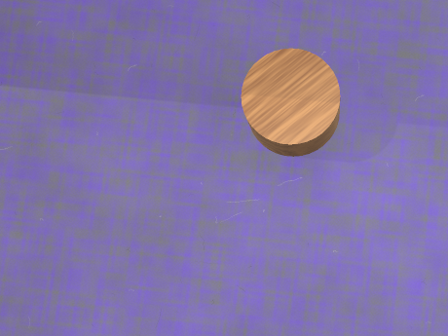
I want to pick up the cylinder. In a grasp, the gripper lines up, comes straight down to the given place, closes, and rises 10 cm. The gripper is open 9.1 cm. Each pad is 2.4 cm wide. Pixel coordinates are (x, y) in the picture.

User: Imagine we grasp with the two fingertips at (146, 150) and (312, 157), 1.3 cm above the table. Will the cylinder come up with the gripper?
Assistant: No.
